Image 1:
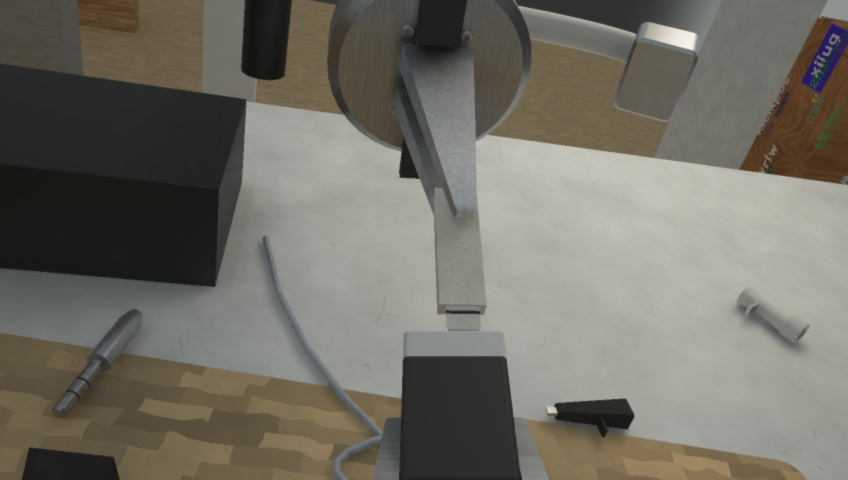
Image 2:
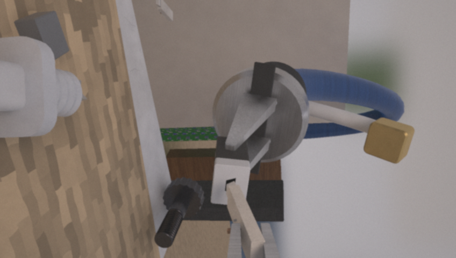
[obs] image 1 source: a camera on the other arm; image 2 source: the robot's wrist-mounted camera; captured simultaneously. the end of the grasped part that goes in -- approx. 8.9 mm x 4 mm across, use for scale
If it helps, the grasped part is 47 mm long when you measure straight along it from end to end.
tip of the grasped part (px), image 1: (463, 332)
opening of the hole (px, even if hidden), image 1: (452, 355)
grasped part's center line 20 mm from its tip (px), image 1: (459, 268)
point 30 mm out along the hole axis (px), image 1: (449, 271)
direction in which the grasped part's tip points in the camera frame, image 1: [0.02, 0.81, -0.58]
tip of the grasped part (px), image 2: (230, 188)
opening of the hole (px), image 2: (230, 185)
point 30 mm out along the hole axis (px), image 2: (230, 220)
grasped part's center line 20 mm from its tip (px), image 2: (239, 212)
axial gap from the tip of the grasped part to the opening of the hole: 8 mm
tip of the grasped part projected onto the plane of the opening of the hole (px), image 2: (229, 181)
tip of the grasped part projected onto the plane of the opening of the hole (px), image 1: (464, 356)
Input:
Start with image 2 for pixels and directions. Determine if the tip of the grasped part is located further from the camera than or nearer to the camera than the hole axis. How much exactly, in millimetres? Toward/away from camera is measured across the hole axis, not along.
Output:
3 mm nearer
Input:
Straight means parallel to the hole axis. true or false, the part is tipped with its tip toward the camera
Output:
true
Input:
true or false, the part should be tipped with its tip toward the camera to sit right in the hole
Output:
false
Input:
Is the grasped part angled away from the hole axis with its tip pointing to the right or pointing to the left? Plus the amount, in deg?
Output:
13 deg left
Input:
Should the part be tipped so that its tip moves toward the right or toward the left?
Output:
Its tip should move toward the right.
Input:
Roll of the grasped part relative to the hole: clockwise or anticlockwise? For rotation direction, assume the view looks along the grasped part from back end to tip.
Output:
anticlockwise
